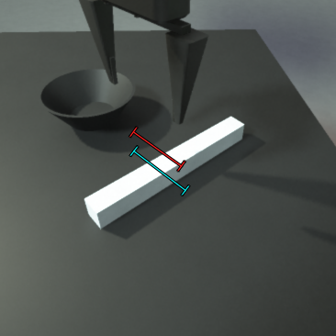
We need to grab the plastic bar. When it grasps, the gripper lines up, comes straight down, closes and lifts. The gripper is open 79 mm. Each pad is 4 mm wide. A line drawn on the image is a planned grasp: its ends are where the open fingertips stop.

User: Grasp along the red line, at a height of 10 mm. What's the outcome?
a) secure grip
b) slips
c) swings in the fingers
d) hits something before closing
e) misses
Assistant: d
